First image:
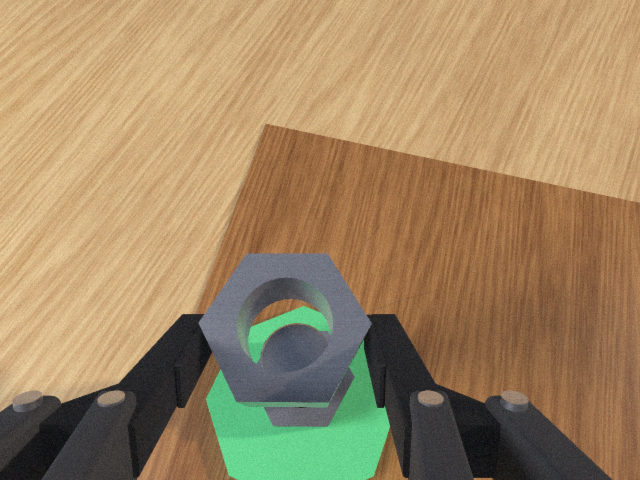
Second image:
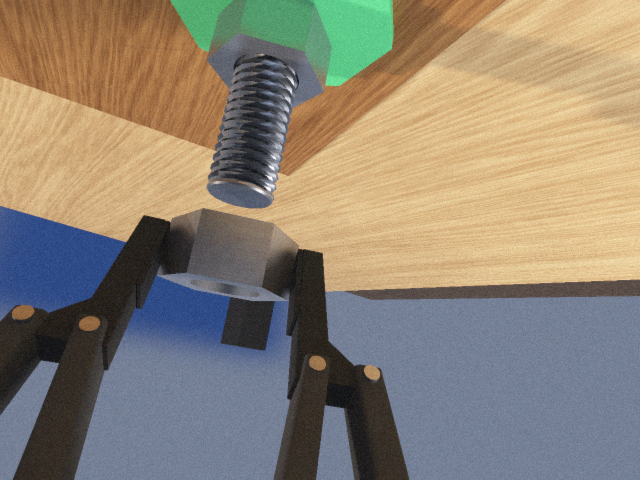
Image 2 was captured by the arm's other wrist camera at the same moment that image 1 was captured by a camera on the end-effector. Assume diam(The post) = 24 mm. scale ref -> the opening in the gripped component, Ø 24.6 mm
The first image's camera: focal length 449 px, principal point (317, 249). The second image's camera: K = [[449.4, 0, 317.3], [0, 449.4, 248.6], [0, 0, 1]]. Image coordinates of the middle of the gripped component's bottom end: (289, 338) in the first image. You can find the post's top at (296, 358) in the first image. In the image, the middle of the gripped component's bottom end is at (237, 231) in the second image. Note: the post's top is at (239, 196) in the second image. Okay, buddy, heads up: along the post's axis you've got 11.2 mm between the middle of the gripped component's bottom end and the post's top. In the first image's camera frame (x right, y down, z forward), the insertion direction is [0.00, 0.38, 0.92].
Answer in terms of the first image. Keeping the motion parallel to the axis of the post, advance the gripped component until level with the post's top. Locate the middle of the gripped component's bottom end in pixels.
(291, 345)
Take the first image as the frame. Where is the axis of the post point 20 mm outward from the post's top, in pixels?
(293, 346)
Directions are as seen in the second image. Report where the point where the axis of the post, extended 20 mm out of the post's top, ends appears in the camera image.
(227, 252)
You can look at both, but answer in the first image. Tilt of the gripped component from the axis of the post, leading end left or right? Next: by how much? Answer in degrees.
0 degrees
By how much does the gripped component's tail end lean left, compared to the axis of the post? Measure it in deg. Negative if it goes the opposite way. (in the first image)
0
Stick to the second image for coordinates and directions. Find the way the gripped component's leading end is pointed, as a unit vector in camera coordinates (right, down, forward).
[0.16, -0.95, 0.25]
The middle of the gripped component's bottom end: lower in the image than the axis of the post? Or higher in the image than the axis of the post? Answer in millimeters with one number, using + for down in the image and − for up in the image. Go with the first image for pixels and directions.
-4
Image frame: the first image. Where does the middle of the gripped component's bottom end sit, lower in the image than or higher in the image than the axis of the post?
Higher
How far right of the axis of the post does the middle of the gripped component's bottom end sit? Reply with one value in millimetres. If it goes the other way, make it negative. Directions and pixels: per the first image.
-2
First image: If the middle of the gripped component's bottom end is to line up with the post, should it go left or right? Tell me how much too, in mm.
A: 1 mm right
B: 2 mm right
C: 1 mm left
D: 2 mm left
B
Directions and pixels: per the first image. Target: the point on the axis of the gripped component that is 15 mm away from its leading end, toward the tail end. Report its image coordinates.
(286, 327)
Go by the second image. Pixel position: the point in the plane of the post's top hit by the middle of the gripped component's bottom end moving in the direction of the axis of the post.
(243, 201)
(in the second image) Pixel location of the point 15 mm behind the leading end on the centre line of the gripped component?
(227, 273)
